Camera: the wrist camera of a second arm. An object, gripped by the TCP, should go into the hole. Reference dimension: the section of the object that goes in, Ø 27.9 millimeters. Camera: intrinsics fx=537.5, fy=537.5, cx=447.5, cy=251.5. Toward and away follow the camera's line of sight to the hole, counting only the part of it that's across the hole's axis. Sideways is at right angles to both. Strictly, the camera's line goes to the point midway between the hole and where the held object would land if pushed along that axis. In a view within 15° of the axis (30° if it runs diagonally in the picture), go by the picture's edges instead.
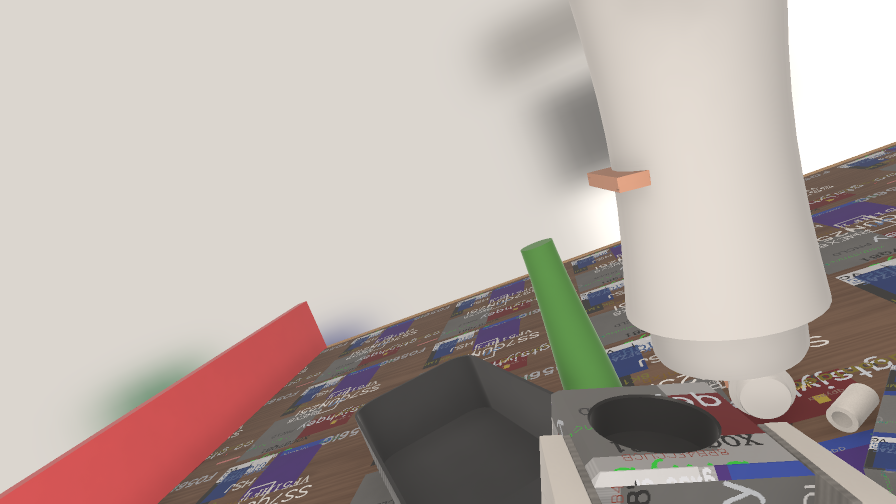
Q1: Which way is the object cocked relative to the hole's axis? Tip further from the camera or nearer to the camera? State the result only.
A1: further
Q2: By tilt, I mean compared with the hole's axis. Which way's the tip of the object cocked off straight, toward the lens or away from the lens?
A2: Away
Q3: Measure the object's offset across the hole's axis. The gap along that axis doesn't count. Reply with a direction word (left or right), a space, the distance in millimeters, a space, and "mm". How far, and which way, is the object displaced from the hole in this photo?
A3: right 14.8 mm
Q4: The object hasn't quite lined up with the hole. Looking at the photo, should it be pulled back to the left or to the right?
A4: It should be pulled back to the left.
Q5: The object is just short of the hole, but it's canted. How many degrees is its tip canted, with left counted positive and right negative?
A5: -9°
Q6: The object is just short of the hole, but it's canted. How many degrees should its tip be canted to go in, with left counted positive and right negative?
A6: +9°
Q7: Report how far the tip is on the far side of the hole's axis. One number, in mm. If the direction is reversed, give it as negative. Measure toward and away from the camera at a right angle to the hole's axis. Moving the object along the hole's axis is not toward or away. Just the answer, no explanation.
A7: -10.4
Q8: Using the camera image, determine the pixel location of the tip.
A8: [727, 348]
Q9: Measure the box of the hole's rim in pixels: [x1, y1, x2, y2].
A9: [590, 395, 718, 452]
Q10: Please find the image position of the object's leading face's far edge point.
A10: [722, 322]
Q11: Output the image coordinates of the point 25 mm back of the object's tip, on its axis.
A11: [709, 228]
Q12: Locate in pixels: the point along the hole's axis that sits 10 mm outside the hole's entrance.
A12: [651, 380]
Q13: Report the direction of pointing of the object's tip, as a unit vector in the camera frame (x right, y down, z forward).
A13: [0.24, 0.95, 0.20]
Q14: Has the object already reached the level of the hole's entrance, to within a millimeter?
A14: no
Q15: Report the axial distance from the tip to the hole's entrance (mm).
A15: 22.6 mm
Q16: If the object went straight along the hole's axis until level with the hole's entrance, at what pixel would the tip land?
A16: [725, 453]
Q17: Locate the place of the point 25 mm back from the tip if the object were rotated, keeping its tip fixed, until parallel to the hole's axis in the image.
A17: [730, 224]
